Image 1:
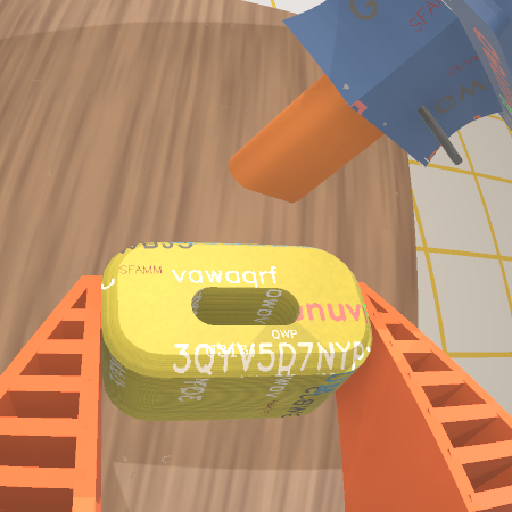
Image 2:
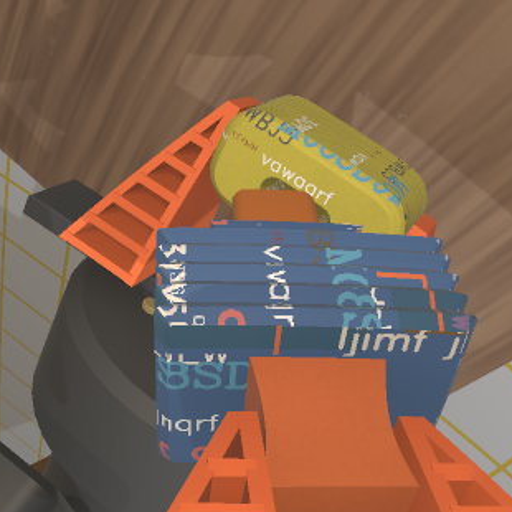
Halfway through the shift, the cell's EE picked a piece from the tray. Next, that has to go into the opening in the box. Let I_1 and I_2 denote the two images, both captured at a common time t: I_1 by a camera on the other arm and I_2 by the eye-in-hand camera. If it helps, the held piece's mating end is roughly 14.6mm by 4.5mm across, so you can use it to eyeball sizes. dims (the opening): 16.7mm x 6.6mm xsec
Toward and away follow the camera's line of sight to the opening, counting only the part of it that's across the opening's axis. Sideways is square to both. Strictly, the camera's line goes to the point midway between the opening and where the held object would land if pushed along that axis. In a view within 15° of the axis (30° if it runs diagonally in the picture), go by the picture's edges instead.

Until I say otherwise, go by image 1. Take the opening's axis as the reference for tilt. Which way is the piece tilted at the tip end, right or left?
Left
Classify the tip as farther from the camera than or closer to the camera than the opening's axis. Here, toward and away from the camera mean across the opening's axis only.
Farther
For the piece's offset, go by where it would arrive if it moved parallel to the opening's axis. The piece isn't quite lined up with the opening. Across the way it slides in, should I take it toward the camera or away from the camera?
toward
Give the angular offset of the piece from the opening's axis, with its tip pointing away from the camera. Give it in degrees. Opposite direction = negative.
-17
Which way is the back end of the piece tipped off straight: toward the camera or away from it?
The back end is tipped away from the camera.
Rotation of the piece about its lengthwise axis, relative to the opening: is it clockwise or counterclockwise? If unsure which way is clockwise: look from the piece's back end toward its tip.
Counterclockwise
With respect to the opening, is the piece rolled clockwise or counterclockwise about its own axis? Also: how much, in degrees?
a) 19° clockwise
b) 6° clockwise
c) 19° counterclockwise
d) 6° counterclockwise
c
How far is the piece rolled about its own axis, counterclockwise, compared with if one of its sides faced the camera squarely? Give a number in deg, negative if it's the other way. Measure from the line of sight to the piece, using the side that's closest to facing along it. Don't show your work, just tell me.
-30
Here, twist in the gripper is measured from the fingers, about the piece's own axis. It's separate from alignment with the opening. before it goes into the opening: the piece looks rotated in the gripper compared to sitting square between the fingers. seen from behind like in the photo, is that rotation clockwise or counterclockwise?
counterclockwise
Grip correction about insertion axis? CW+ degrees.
+2°
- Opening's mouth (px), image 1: (247, 306)
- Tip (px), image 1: (263, 183)
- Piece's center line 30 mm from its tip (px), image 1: (447, 32)
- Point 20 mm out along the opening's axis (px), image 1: (286, 213)
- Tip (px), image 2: (272, 199)
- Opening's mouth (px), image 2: (294, 205)
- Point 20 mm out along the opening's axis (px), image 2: (251, 238)
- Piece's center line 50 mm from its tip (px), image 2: (311, 407)
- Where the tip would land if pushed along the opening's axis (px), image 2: (308, 174)
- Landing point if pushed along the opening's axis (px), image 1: (236, 263)
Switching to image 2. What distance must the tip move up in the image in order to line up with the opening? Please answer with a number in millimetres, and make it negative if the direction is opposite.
-7.3
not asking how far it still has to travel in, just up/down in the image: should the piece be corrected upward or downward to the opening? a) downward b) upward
a
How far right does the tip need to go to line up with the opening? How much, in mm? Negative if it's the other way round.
-2.5
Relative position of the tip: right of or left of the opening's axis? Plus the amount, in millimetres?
Right, 2.5 mm
